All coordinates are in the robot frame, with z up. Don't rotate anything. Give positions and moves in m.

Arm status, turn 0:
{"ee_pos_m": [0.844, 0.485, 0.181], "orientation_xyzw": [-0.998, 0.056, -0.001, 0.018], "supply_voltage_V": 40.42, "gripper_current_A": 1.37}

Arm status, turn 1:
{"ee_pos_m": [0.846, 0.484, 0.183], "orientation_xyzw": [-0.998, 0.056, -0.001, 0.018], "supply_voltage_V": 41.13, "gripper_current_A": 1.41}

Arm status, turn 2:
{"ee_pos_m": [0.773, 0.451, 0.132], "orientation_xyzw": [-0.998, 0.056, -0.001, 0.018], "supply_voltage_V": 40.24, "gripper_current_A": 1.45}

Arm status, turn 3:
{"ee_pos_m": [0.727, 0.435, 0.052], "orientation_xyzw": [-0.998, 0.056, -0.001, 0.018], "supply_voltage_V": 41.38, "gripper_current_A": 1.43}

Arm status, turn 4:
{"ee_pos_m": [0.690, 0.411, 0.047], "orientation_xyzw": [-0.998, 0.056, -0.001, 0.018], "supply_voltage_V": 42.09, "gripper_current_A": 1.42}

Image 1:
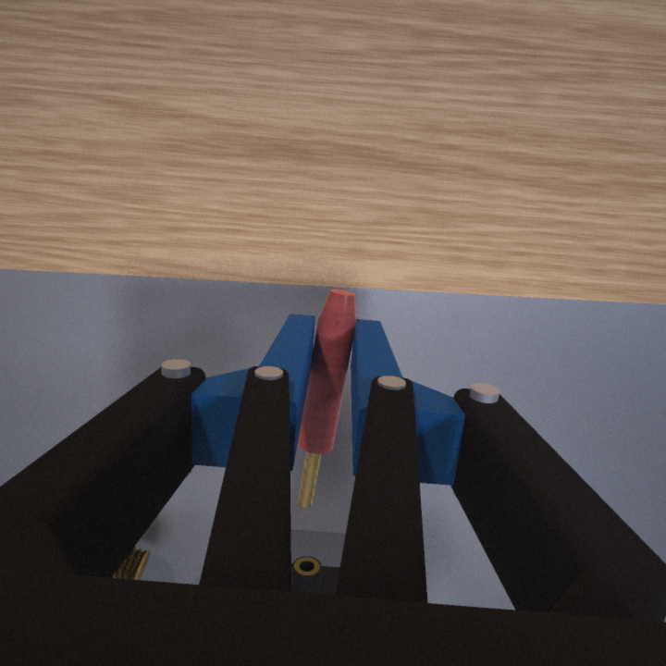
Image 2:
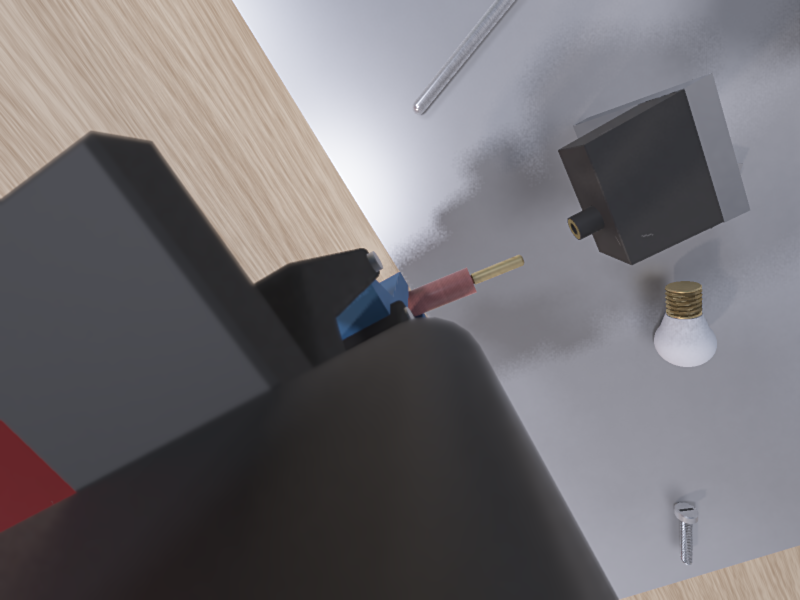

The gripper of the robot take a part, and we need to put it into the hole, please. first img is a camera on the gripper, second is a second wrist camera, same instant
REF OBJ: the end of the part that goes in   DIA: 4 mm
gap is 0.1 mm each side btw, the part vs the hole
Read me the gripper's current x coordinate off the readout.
0.690 m
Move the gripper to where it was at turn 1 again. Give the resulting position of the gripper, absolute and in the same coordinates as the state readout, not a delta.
[0.846, 0.484, 0.183]
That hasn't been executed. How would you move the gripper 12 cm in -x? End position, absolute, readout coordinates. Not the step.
[0.570, 0.411, 0.047]
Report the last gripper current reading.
1.42 A
